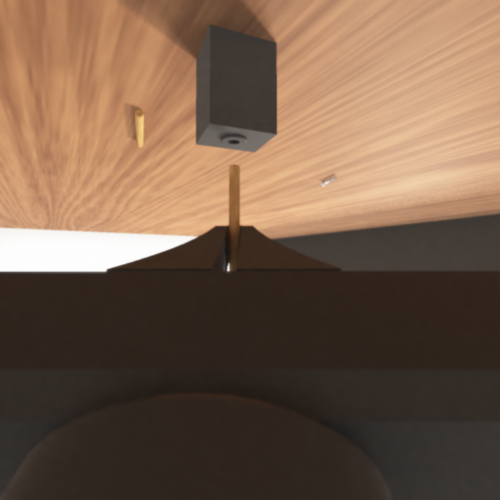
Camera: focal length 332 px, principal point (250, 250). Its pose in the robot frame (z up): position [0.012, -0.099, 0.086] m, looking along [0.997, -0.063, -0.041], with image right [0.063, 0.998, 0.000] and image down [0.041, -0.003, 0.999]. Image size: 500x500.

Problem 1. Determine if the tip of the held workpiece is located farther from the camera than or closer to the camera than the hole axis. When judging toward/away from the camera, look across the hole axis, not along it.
Farther
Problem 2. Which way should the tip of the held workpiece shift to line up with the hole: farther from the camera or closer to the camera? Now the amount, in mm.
Closer, 3 mm
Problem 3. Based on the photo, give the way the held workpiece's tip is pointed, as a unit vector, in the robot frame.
[0.00, 0.00, -1.00]
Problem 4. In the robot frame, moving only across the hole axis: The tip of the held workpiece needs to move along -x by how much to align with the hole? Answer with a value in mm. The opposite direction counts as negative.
3
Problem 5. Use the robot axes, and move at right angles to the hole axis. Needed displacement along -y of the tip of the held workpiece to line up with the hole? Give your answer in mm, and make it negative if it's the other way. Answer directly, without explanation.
0
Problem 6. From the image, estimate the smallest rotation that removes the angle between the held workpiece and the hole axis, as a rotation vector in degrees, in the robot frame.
[0, 0, 0]
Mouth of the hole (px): (233, 142)
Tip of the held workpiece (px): (234, 165)
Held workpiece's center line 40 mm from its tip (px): (234, 264)
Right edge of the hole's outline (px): (239, 142)
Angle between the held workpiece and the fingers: 63 degrees
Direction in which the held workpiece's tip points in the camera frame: [0.00, -1.00, 0.04]
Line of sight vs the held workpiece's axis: 73 degrees
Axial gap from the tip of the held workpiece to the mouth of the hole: 9 mm
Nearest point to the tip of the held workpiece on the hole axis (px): (233, 163)
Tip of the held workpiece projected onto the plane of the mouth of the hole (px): (234, 144)
